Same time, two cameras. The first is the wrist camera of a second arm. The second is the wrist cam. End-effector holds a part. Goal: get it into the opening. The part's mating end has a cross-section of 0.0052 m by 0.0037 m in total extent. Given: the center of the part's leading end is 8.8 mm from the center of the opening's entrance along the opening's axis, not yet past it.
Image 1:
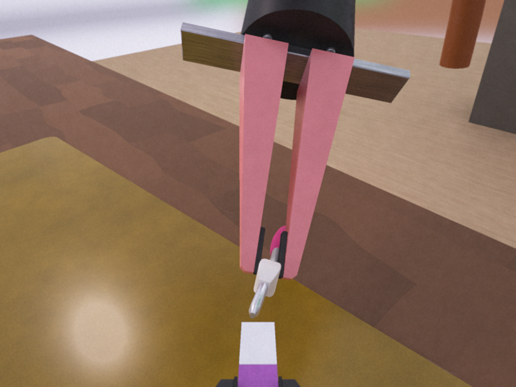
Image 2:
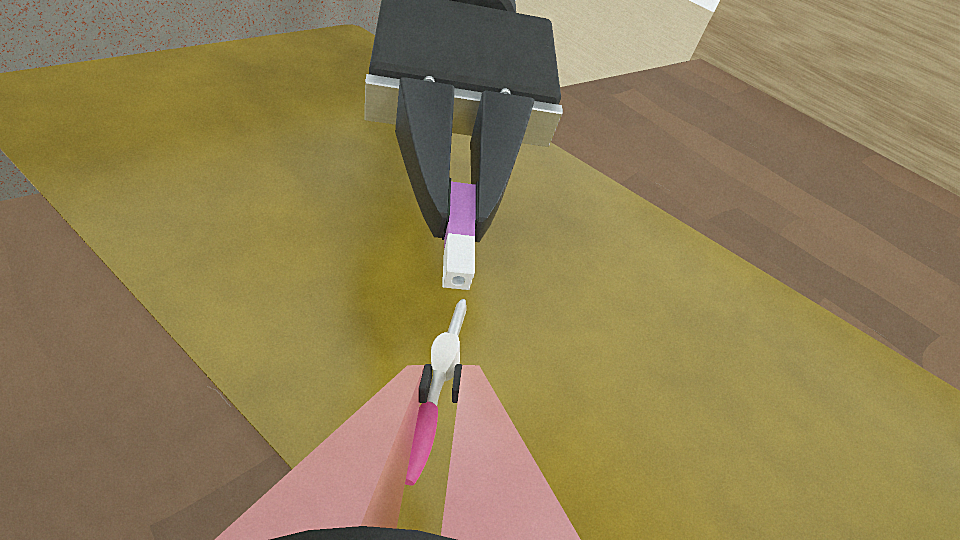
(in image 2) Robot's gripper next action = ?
Swing the part's tail end 14° right and 3° away from the camera, pivoting on its leading end. Turn it 11° clockwise, as seen from its tail end. Move the part 2 mm left and 1 mm away from the camera. Then slide it straight in.
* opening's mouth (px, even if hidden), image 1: [257, 336]
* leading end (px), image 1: [252, 315]
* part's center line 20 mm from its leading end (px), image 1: [265, 281]
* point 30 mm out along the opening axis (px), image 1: [257, 281]
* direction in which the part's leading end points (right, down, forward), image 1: [-0.25, 0.36, -0.90]
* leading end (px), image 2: [463, 301]
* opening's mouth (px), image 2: [458, 280]
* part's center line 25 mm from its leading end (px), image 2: [443, 362]
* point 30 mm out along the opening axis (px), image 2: [456, 356]
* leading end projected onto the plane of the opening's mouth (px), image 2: [463, 280]
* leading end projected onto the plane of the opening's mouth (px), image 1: [251, 334]
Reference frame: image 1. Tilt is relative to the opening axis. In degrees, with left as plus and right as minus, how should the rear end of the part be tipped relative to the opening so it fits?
+14°
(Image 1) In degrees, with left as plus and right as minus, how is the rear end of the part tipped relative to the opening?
-14°
